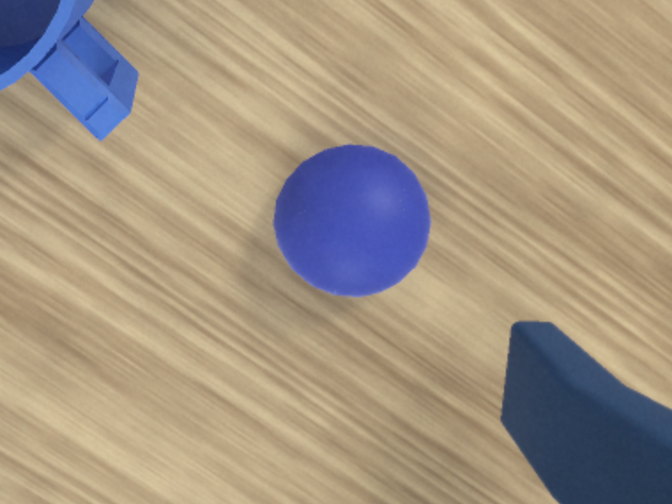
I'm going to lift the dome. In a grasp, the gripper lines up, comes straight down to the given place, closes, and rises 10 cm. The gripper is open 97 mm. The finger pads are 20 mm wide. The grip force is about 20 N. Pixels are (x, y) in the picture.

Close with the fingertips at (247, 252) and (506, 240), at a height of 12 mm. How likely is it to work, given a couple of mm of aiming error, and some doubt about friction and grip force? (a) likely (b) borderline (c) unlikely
b
